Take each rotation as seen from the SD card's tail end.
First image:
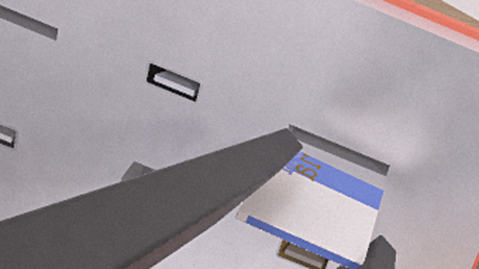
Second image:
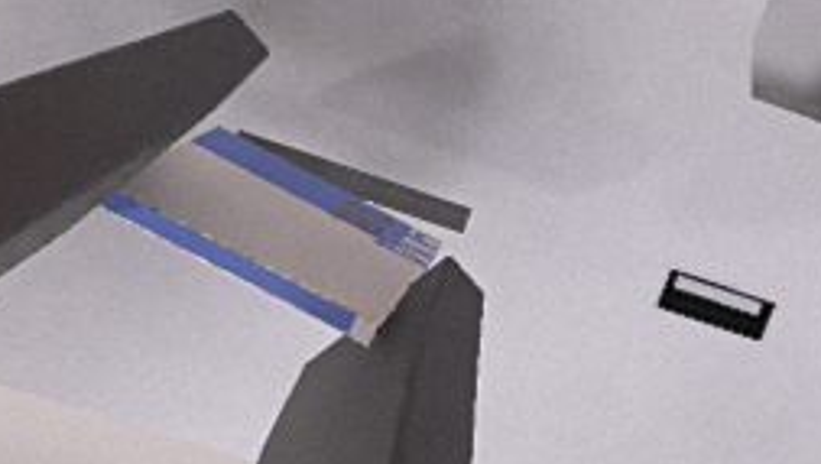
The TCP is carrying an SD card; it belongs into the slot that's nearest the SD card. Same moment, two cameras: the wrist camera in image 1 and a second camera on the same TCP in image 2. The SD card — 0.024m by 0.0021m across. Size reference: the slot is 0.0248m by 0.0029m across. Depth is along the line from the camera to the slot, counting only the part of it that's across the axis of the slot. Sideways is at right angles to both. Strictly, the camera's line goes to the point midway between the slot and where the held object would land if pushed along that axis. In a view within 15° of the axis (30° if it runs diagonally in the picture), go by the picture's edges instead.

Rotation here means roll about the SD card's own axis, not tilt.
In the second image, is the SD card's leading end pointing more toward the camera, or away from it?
away
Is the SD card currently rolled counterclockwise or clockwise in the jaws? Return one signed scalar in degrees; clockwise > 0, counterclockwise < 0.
-23
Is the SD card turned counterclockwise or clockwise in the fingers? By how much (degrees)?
23° counterclockwise
